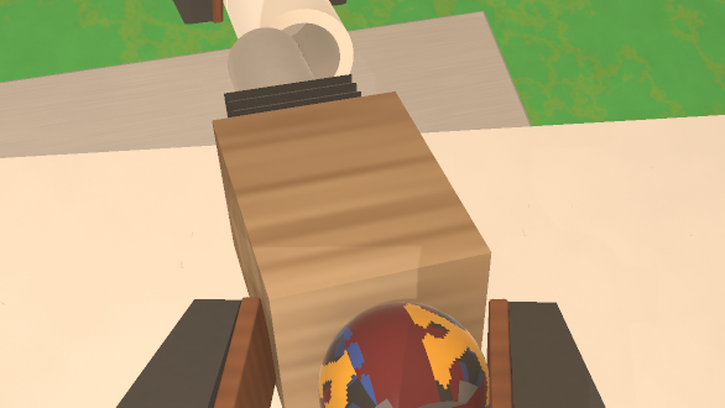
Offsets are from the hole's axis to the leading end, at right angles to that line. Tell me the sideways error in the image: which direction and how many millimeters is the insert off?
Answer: Left, 5.5 mm

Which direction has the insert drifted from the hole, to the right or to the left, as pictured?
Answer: It has drifted to the left.

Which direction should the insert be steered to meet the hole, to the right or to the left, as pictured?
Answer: It should be steered to the right.

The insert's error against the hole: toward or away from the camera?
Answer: Toward
